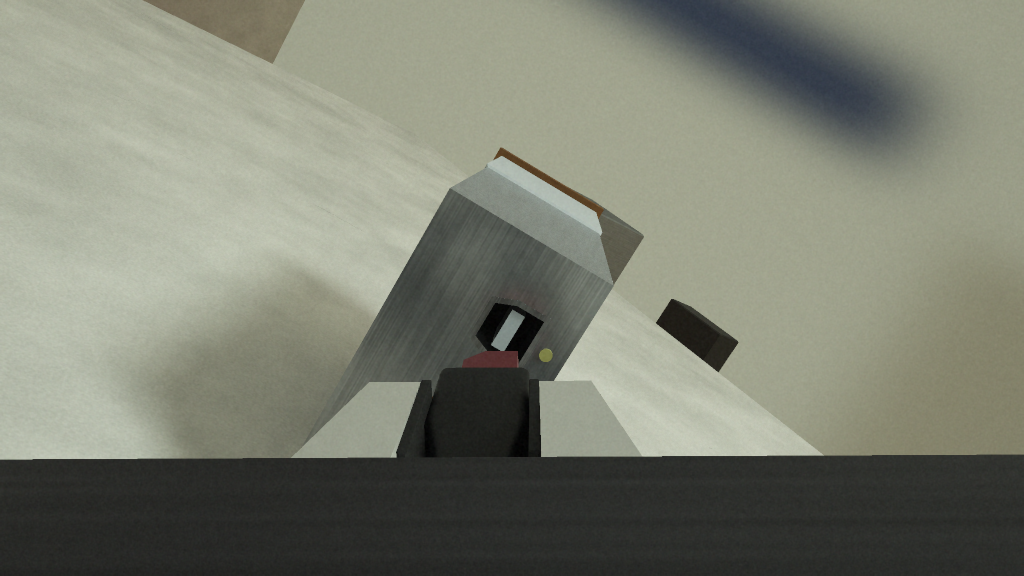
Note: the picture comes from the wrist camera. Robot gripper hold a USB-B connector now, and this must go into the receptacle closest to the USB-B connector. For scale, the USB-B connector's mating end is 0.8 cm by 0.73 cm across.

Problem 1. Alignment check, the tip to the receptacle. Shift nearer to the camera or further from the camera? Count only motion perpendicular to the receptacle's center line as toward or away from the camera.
nearer
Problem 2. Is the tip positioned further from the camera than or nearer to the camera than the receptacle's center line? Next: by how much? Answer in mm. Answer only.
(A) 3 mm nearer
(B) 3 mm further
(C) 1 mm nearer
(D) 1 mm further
B
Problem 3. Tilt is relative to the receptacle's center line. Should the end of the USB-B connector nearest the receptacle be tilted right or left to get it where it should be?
right
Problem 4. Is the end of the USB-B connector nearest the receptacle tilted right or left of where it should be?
left
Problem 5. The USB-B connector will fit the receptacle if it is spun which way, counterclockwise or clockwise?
clockwise
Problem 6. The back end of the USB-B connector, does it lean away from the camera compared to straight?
Yes
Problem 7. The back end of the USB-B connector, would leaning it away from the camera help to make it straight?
No
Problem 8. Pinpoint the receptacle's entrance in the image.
(507, 332)
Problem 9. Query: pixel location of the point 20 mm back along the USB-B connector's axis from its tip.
(481, 442)
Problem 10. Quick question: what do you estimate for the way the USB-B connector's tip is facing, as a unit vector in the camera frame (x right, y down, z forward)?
[0.03, -0.26, 0.97]
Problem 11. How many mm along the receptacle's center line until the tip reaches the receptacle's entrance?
Hard to tell from nearly end-on: probably 8 to 22 mm. A side view would help.
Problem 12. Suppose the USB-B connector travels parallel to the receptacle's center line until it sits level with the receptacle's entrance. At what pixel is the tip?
(499, 352)
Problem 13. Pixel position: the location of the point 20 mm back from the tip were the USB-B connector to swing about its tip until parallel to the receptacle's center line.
(475, 430)
